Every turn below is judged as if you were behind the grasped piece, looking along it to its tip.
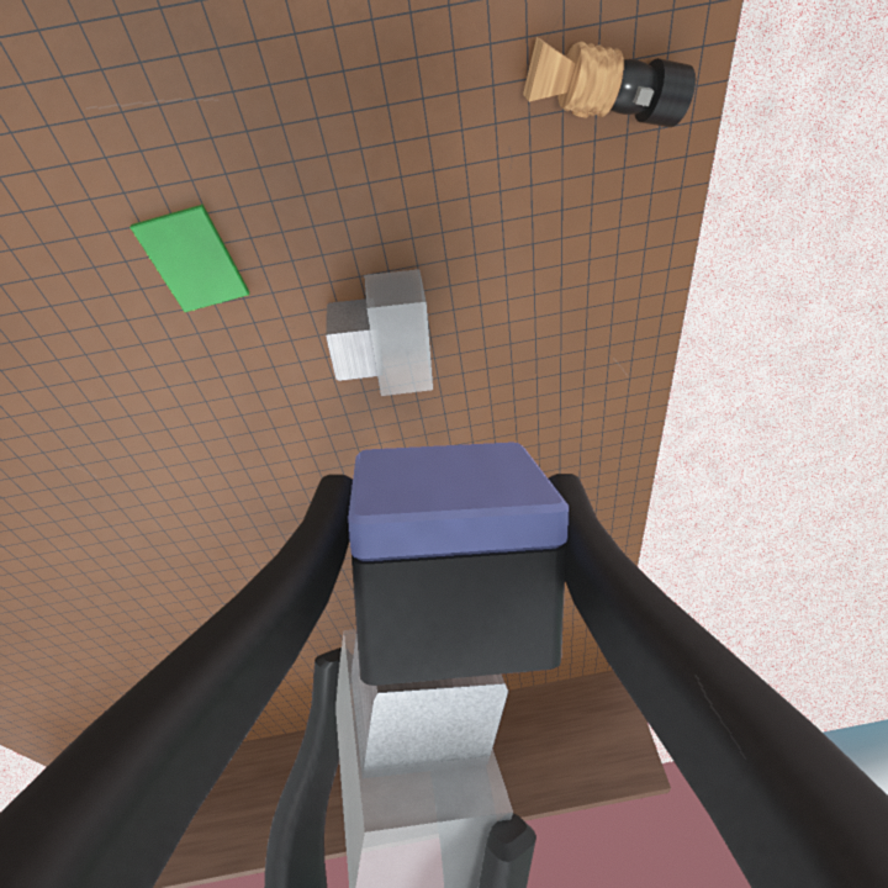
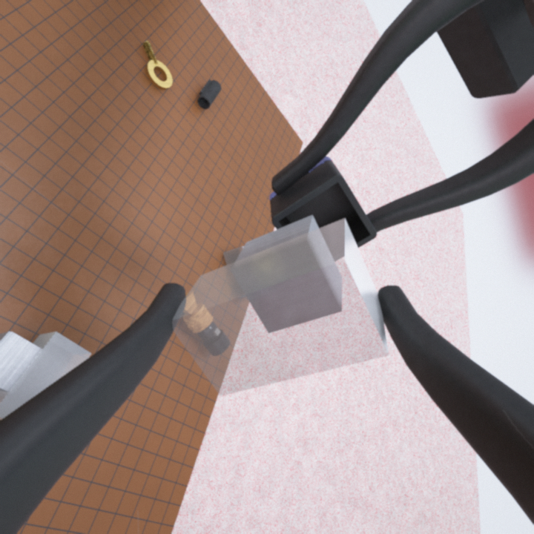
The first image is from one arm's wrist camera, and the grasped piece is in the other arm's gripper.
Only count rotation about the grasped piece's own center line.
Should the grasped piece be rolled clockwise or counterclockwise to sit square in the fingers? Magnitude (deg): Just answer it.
27° clockwise
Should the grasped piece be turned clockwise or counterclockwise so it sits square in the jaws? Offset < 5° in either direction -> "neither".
clockwise
